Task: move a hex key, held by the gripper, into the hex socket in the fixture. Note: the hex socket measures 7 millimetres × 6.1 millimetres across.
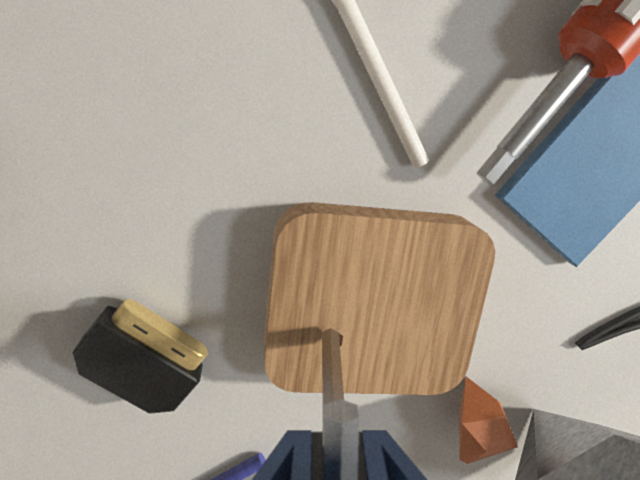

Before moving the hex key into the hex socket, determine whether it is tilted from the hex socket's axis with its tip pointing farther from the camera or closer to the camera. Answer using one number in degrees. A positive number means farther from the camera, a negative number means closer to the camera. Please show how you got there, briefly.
Tip at (330, 336)
50 mm back along its center line: (335, 446)
If it were straight, that would be at (366, 451)
The difference has a component of 13.5 px closer to the camera
At about 3.64 px/mm, that's 13.5 / 3.64 = 3.7 mm
Its back end leans asin(3.7 / 50) = 4° that way, so its tip points farther from the camera
Final answer: +4

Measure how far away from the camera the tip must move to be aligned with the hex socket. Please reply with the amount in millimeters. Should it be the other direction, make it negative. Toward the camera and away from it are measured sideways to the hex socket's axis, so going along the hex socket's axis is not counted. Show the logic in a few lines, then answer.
Tip at (330, 336), hex socket at (333, 340)
Gap along the axis ≈ 2.0 mm
Pushed straight in, it lands at (329, 333)
Its miss has a component of 8.2 px closer to the camera
Scale that way ≈ 2.71 px/mm
Offset = 8.2 / 2.71 = 3.0 mm
Final answer: +3.0

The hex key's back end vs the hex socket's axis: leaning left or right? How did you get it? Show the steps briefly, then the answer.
Tip at (330, 336)
50 mm back along its center line: (335, 446)
If it were straight, that would be at (366, 451)
The difference has a component of 28.1 px left
At about 4.61 px/mm, that's 28.1 / 4.61 = 6.1 mm
Its back end leans asin(6.1 / 50) = 7° that way, so its tip points right
Final answer: left
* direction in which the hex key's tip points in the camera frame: [0.00, -0.28, 0.96]
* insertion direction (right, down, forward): [-0.14, -0.32, 0.94]
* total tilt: 8°
